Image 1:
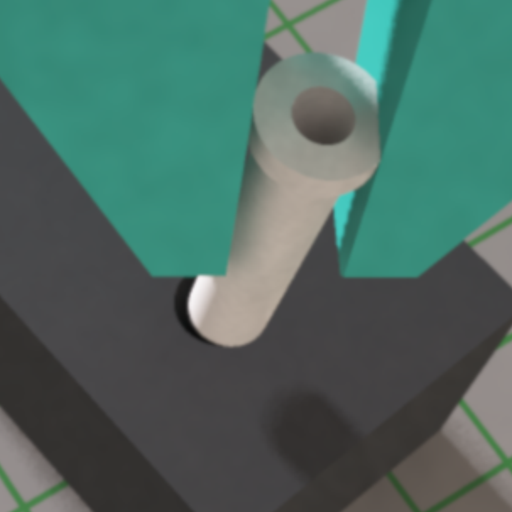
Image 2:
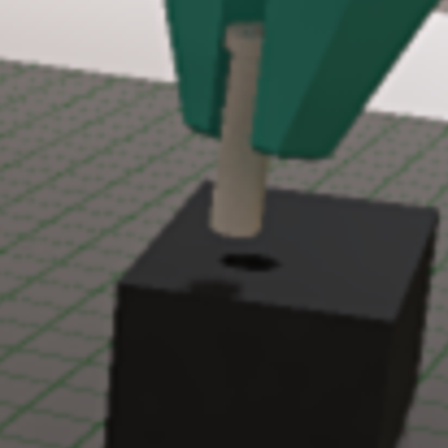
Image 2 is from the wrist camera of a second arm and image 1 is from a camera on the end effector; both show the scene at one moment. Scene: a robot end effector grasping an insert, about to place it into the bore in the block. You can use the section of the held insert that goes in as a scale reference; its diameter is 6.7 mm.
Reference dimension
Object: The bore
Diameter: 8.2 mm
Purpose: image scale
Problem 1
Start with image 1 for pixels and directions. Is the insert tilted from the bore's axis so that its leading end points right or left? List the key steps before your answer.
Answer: Leading end at (228, 308)
20 mm back along its center line: (291, 180)
If it were straight, that would be at (261, 168)
The difference has a component of 32.1 px right
At about 14.58 px/mm, that's 32.1 / 14.58 = 2.2 mm
Its top leans asin(2.2 / 20) = 6° that way, so its leading end points left
Final answer: left
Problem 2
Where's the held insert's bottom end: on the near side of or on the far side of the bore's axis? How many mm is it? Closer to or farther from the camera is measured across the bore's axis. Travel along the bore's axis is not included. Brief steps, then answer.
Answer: Image 1: leading end at (228, 308), bore at (219, 303)
Image 2: leading end at (234, 227), bore at (249, 262)
Let g be the gap along the axis, d the offset away from image 1's camera, and s the offset to the right in image 1
s ≈ 0.8 mm
In image 1 it looks -0.2 mm out along the axis: 0.48 g + 0.88 d - 0.01 s = -0.2
In image 2 it looks 4.6 mm out along the axis: 0.96 g + 0.14 d - 0.25 s = 4.6
Solving: g = 5.5 mm, d = -3.2 mm
Final answer: near side, 3.2 mm
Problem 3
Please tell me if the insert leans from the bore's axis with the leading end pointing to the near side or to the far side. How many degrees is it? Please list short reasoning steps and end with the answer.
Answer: If it were straight, the insert would be seen about 29° from end-on
It's seen about 29° from end-on
Its top leans 29 - 29 = 0°
Final answer: 0 degrees
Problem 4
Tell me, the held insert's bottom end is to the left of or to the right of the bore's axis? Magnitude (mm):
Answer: right, 0.8 mm
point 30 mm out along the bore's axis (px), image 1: (268, 83)
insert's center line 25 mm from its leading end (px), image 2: (258, 51)
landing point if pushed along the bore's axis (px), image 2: (230, 265)
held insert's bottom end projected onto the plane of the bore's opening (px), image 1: (221, 338)
